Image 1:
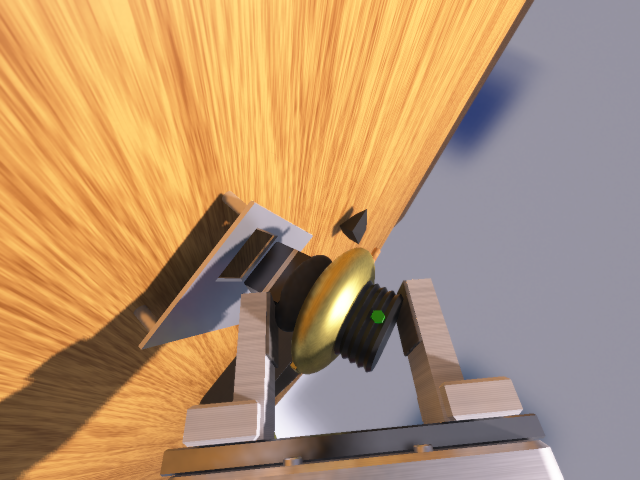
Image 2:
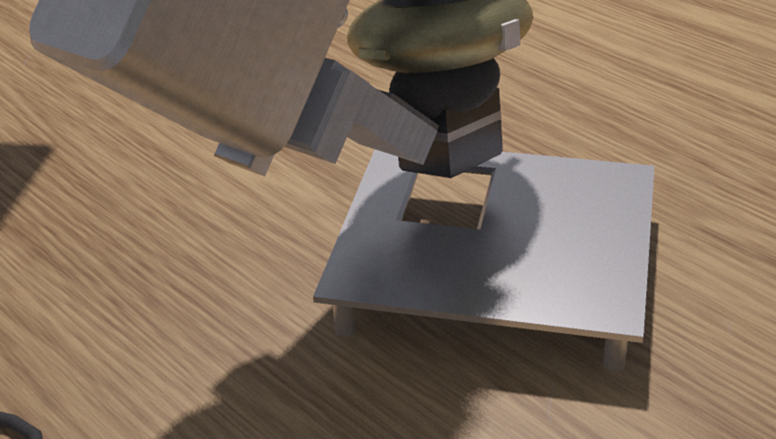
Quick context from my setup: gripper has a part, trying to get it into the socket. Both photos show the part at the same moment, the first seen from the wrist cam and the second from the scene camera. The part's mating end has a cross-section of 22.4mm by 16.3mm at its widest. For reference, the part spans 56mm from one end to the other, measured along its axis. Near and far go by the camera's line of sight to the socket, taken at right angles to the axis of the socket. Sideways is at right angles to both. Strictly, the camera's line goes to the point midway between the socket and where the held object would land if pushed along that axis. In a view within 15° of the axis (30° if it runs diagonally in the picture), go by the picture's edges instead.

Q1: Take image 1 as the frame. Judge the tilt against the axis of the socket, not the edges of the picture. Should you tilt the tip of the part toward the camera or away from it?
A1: toward
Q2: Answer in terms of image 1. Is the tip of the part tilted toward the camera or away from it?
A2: away
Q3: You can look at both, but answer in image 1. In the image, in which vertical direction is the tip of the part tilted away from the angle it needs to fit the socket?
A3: Down
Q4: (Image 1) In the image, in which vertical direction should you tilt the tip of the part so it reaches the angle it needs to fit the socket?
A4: Up
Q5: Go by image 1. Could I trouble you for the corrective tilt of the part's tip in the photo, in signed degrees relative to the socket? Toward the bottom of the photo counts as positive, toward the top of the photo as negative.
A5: -13°
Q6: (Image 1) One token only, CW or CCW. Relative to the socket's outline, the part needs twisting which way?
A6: CCW
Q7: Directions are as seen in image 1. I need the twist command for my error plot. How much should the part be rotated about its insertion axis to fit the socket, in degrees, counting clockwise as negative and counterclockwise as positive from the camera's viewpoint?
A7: 26°
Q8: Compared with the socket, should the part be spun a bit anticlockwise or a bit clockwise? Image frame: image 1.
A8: anticlockwise
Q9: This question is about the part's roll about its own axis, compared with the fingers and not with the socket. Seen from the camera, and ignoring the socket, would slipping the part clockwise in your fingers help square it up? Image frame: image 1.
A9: Yes
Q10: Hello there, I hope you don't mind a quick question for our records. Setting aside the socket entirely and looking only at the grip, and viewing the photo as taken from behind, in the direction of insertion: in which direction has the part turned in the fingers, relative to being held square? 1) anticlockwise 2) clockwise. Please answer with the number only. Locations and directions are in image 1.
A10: 1
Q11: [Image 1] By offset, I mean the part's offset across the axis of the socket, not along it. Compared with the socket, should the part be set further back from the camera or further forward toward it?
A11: Further forward
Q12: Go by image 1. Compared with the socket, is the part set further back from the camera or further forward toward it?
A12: Further back
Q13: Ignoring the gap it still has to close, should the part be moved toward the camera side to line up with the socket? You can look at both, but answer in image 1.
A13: Yes
